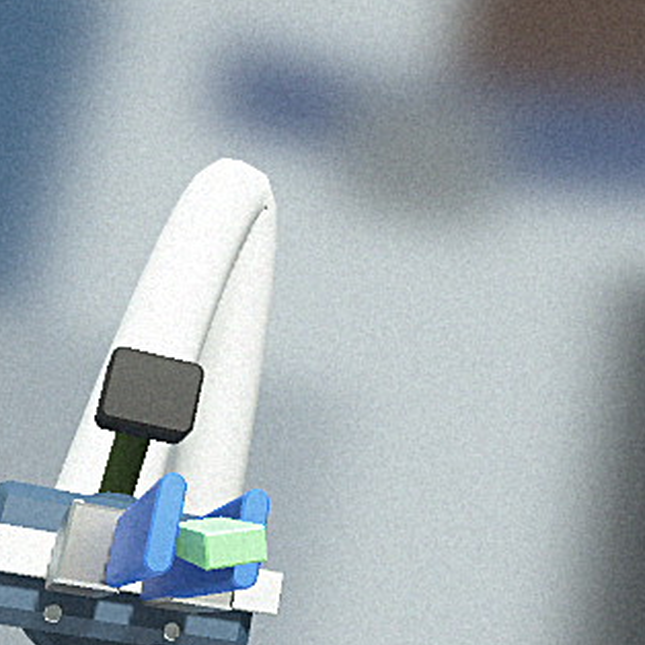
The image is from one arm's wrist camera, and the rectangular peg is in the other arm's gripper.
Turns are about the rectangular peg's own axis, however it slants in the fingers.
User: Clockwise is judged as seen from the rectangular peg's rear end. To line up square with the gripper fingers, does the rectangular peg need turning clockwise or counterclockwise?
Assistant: counterclockwise
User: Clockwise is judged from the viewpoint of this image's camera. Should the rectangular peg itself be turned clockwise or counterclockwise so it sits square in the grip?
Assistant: clockwise
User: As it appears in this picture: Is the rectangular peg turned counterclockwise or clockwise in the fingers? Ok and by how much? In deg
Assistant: 17 deg counterclockwise
